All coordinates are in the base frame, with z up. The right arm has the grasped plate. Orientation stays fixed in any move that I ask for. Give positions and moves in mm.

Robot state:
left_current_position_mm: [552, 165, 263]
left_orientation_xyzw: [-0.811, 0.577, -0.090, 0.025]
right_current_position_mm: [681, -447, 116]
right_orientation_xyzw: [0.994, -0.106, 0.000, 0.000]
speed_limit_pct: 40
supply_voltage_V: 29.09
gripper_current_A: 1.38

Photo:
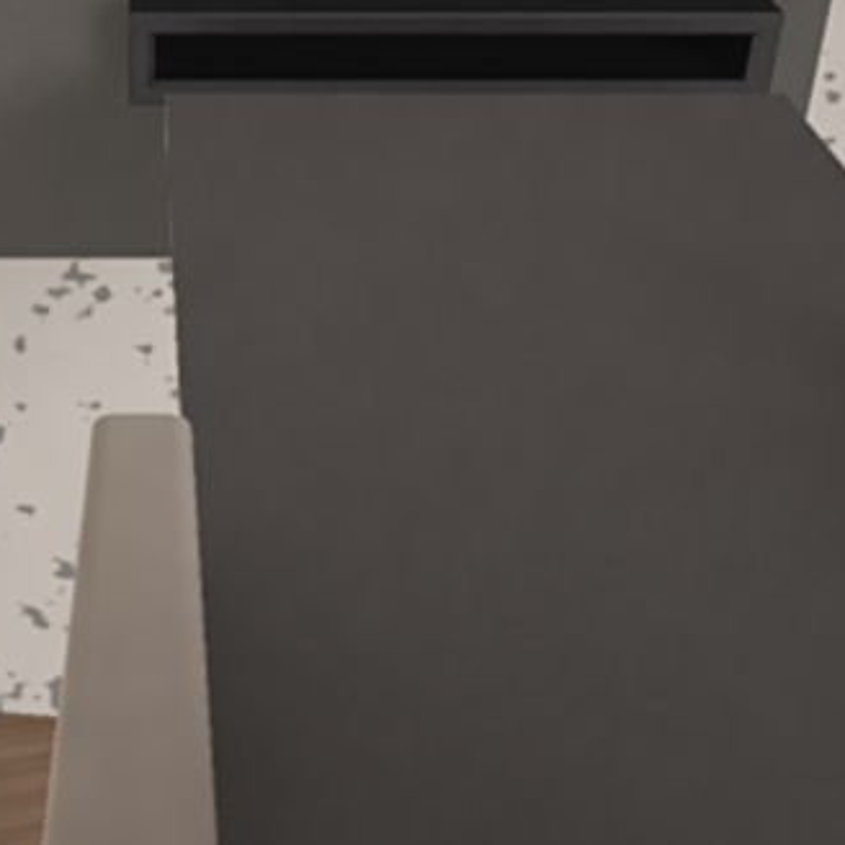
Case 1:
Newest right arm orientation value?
[0.994, -0.106, 0.000, 0.000]
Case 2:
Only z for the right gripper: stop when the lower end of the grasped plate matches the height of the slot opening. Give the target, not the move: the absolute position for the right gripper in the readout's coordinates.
[681, -447, 106]
